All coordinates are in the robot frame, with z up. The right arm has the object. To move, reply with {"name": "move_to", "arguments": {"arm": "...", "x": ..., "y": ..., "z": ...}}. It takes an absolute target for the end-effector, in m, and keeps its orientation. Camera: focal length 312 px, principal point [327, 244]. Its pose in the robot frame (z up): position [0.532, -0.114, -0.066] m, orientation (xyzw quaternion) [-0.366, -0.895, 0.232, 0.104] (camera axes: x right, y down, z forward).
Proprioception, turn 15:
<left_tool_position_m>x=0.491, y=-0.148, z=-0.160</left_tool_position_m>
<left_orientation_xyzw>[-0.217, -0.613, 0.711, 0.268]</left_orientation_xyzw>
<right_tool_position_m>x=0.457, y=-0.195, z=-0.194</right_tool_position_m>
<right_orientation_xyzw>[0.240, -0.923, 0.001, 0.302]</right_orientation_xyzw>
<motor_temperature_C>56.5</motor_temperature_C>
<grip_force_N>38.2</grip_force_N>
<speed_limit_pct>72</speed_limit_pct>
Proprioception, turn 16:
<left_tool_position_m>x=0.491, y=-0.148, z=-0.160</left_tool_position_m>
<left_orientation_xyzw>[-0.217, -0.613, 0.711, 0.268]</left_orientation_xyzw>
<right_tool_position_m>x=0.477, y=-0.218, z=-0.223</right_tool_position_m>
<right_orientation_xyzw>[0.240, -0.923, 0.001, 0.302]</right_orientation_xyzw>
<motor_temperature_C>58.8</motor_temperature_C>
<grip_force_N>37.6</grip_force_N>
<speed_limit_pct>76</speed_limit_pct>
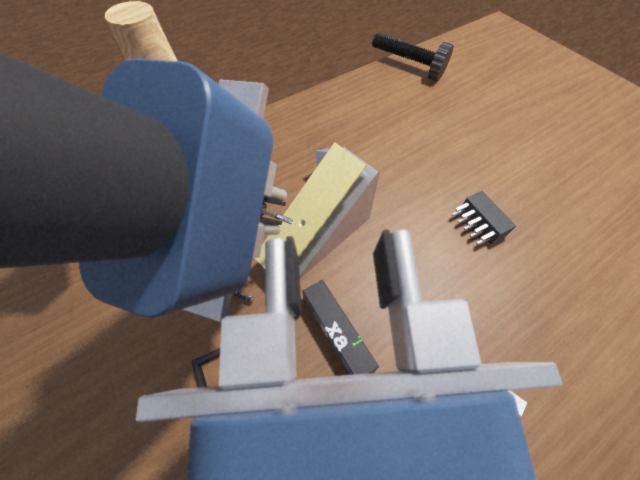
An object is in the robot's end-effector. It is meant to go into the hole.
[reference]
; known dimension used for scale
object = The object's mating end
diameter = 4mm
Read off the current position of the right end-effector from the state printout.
x=0.477, y=-0.218, z=-0.223
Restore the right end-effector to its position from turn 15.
{"name": "move_to", "arguments": {"arm": "right", "x": 0.457, "y": -0.195, "z": -0.194}}
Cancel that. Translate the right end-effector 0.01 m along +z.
{"name": "move_to", "arguments": {"arm": "right", "x": 0.477, "y": -0.218, "z": -0.213}}
